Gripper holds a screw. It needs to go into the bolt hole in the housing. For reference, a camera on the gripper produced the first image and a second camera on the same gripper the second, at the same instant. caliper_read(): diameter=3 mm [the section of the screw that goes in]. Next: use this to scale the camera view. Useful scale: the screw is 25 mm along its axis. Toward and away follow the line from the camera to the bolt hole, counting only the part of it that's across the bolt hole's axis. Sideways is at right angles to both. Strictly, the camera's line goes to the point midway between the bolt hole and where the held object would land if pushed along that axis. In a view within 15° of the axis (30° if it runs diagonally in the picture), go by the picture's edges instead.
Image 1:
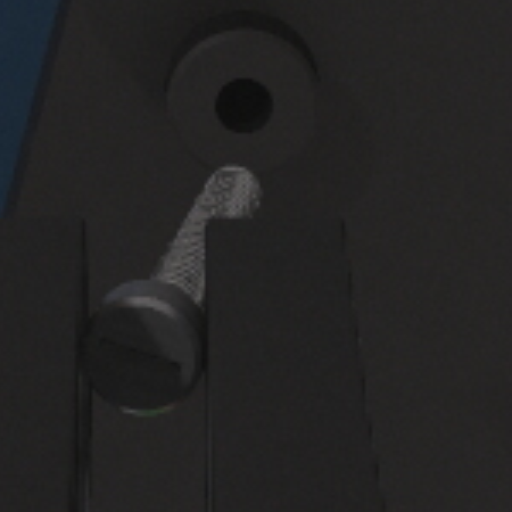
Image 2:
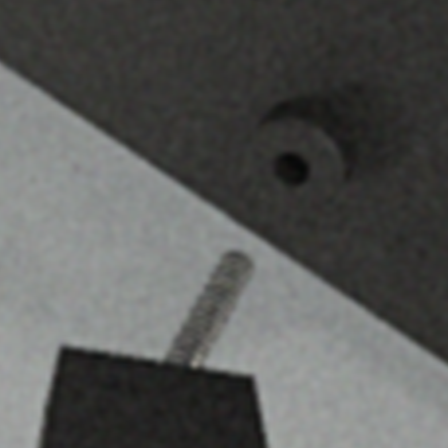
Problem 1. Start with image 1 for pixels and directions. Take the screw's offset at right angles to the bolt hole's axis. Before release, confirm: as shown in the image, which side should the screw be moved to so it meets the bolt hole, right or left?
Right
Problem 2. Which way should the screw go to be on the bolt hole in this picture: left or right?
right
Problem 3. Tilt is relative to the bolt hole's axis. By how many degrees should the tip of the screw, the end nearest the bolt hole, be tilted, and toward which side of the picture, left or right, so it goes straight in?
11.2° to the left
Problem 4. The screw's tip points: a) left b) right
b
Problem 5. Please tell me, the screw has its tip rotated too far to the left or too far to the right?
Too far to the right.
